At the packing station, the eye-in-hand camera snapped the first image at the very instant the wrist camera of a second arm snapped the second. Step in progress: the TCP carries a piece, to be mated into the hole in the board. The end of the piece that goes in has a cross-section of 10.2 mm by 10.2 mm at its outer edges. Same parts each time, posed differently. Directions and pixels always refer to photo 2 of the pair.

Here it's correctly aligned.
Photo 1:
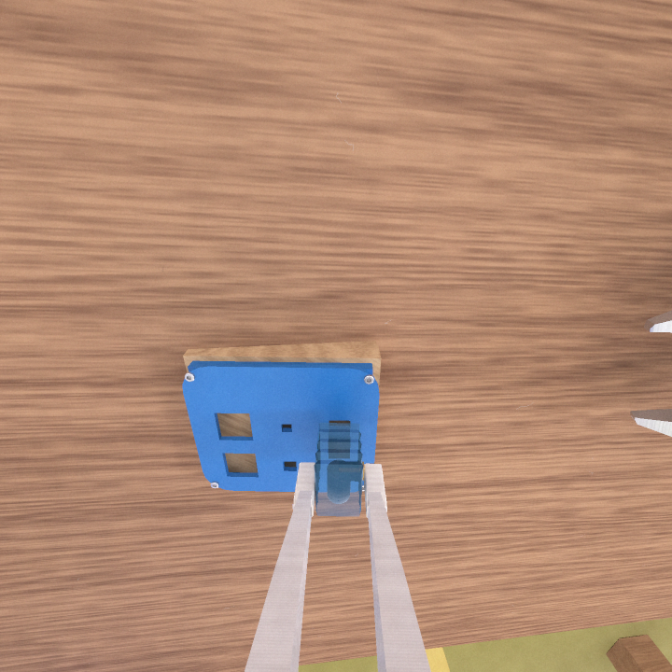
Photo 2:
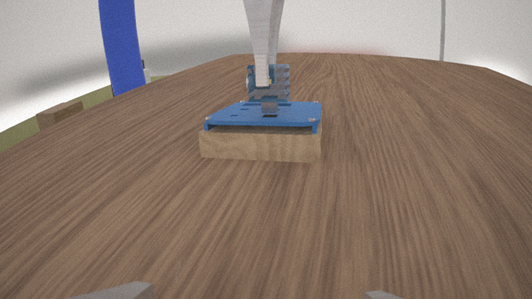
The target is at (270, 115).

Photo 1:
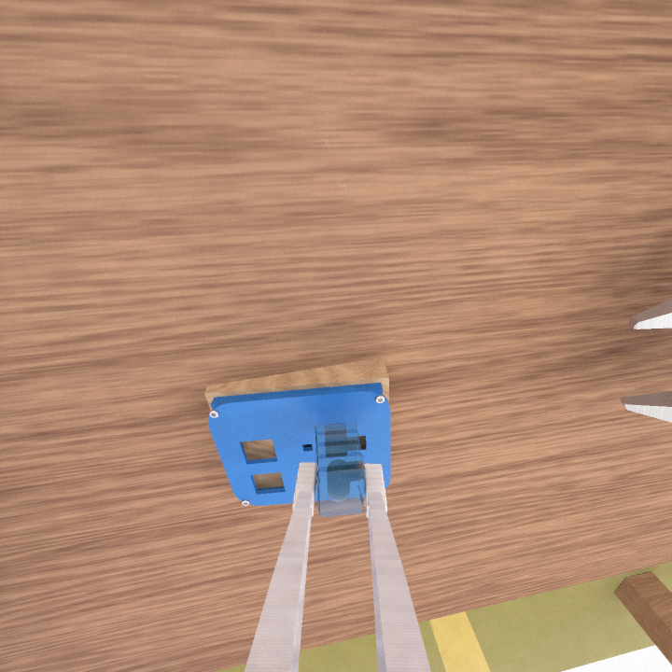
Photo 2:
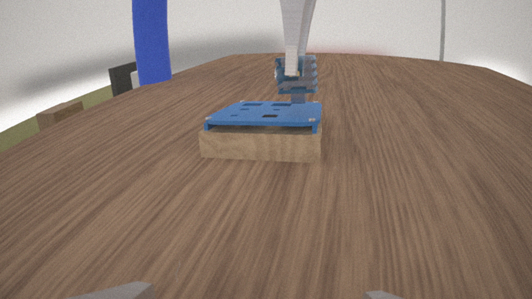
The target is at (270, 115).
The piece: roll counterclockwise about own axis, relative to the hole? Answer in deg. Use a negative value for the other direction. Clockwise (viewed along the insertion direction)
-5
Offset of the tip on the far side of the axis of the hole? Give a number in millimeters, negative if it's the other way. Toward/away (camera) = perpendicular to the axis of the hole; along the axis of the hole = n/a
7.6
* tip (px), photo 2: (299, 102)
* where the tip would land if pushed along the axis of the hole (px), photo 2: (299, 113)

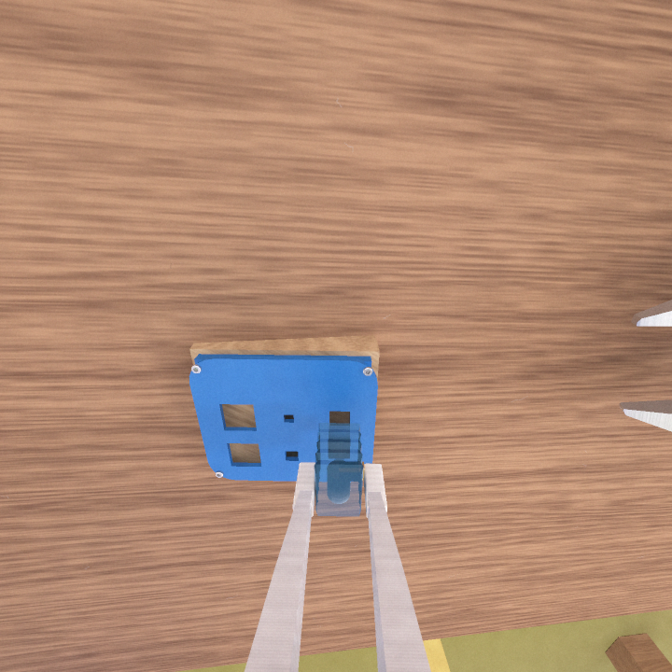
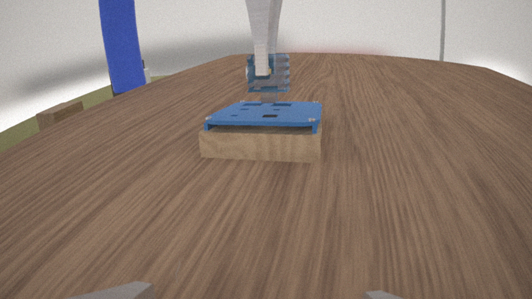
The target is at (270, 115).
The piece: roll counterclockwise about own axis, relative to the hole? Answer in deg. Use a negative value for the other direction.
0
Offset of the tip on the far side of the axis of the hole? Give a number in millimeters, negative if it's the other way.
0.0
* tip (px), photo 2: (269, 102)
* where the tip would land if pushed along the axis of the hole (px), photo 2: (270, 115)

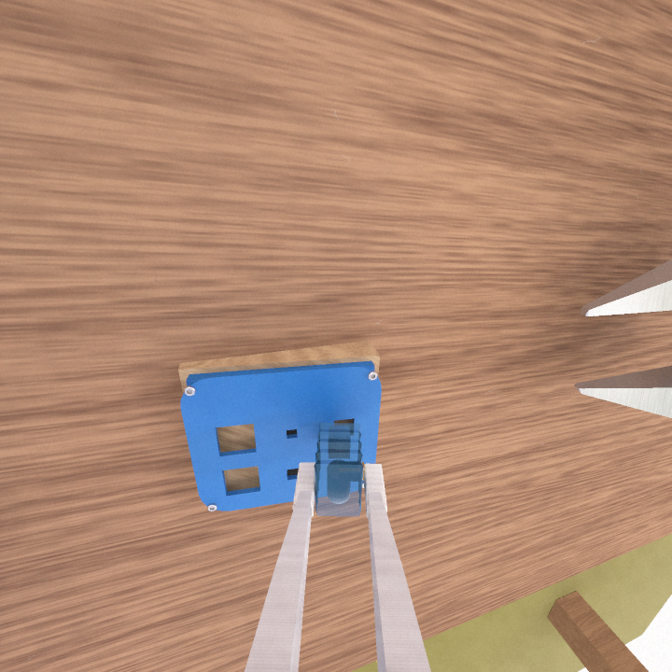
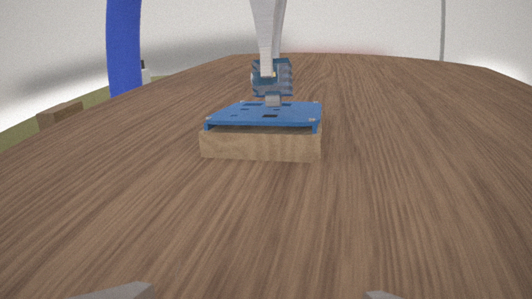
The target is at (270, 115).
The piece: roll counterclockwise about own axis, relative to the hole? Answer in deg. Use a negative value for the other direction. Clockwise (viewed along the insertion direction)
1
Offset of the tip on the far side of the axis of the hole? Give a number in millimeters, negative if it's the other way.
3.1
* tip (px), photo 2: (273, 107)
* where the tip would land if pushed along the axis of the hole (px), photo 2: (274, 115)

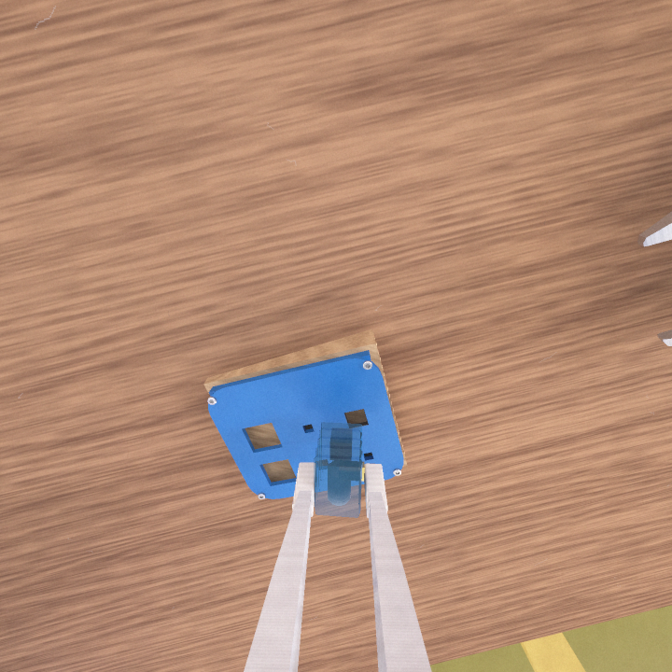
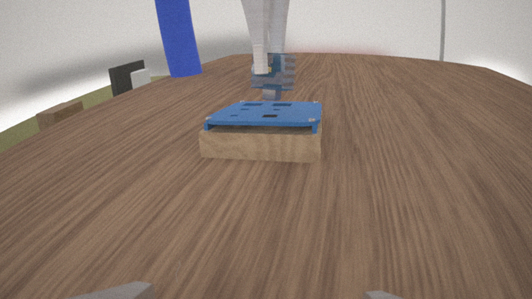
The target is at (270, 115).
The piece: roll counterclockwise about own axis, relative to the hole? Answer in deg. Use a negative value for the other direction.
-16
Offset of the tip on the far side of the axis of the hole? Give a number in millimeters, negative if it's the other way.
7.5
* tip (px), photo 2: (271, 99)
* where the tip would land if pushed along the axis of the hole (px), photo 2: (271, 114)

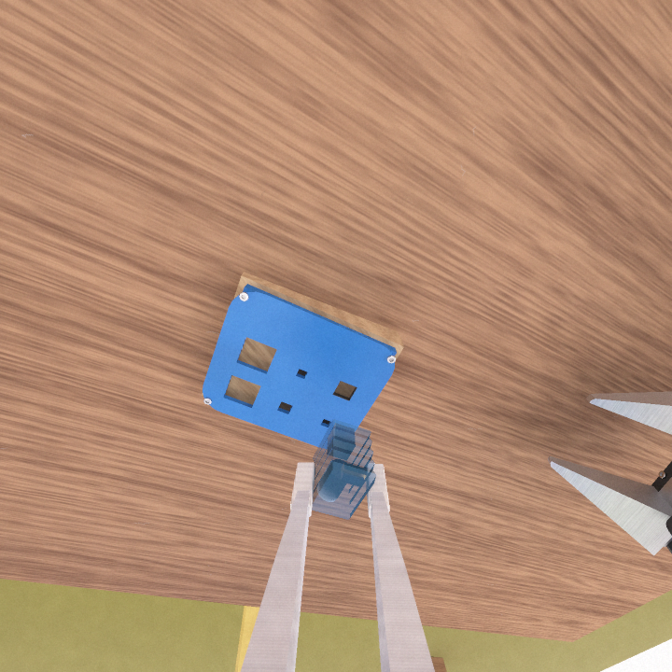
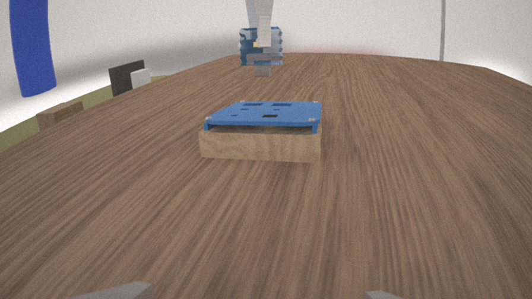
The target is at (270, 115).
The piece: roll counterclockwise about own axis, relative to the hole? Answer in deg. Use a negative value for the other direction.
2
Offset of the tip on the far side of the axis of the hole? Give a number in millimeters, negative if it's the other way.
0.9
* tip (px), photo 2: (262, 76)
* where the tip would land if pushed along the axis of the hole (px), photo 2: (264, 115)
